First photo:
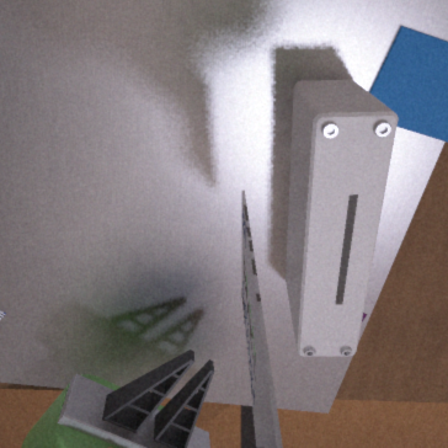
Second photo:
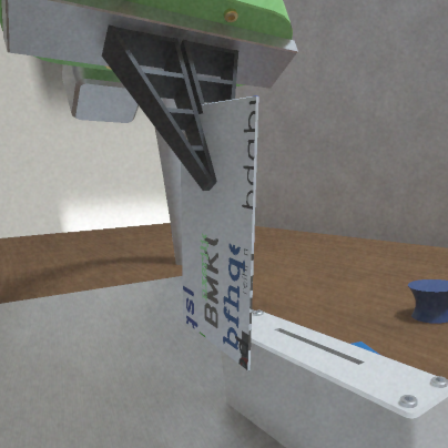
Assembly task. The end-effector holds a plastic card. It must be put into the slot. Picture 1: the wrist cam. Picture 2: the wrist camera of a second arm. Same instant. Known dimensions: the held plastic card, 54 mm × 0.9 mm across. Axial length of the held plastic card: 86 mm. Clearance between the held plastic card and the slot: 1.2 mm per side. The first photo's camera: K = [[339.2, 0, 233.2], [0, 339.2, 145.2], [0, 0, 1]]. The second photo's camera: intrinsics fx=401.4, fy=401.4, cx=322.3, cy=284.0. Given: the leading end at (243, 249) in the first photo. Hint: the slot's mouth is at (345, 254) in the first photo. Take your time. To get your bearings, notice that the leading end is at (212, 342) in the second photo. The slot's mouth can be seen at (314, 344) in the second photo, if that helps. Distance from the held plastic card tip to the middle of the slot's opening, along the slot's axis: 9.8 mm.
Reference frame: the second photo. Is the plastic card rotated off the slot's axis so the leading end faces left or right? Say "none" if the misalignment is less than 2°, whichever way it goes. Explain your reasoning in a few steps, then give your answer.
Leading end at (212, 342)
50 mm back along its center line: (213, 212)
If it were straight, that would be at (197, 212)
The difference has a component of 16.5 px right
At about 2.9 px/mm, that's 16.5 / 2.9 = 5.7 mm
Its back end leans asin(5.7 / 50) = 7° that way, so its leading end points left
So: left
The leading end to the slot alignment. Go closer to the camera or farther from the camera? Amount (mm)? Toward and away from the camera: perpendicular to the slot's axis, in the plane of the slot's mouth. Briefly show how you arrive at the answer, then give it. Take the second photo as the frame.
The second photo: leading end at (212, 342), slot at (314, 344)
The first photo: leading end at (243, 249), slot at (345, 254)
Let g be the gap along the axis, d the offset away from the second photo's camera, and s the offset to the right in the second photo
s ≈ -41.1 mm
In the second photo it looks 2.6 mm out along the axis: 0.92 g + 0.38 d + 0.05 s = 2.6
In the first photo it looks -33.2 mm across the axis (right is positive): 0.82 d + 0.58 s = -33.2
Solving: g = 9.8 mm, d = -11.4 mm
So: farther, 11.4 mm
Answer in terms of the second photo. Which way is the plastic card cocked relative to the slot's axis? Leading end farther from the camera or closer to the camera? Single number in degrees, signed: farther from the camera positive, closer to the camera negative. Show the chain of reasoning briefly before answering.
If it were straight, the plastic card would be seen about 69° from end-on
It's seen about 66° from end-on
Its back end leans 69 - 66 = 3° closer to the camera, so its leading end points farther from the camera
So: 3
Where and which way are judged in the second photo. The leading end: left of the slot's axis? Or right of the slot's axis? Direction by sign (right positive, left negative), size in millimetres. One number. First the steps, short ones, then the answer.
Leading end at (212, 342), slot at (314, 344)
Gap along the axis ≈ 9.8 mm
Pushed straight in, it lands at (215, 366)
Its miss has a component of 100.2 px left
Scale that way ≈ 2.44 px/mm
Offset = 100.2 / 2.44 = 41.1 mm
So: -41.1
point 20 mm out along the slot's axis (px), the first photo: (362, 295)
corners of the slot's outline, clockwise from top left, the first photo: (349, 194), (358, 194), (342, 304), (335, 304)
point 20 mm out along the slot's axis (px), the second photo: (312, 300)
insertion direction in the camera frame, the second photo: [0.04, 0.97, 0.25]
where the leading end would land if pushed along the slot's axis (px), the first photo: (242, 231)
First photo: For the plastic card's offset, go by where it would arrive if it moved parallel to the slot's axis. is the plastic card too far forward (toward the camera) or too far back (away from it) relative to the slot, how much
too far forward, 20.5 mm
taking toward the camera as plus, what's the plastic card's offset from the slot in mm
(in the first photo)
+20.5 mm
